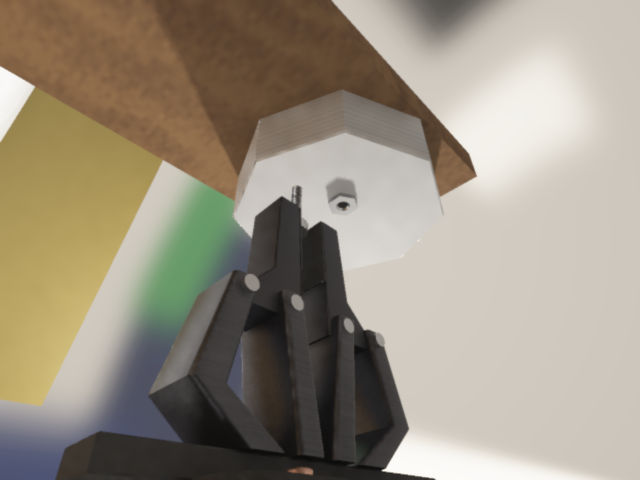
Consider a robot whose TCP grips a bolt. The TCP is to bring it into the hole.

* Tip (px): [297, 188]
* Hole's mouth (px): [343, 206]
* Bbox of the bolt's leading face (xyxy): [292, 184, 302, 192]
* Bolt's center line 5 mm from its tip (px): [296, 198]
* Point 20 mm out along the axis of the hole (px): [345, 244]
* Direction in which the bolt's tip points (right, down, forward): [0.02, -0.82, 0.57]
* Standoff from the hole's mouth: 5.6 mm
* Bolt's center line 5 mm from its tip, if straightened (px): [297, 198]

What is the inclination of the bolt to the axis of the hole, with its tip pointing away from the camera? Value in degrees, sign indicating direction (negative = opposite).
-2

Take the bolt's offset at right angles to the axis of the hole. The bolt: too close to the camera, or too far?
Too close

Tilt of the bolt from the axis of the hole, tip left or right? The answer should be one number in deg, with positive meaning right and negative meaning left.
2
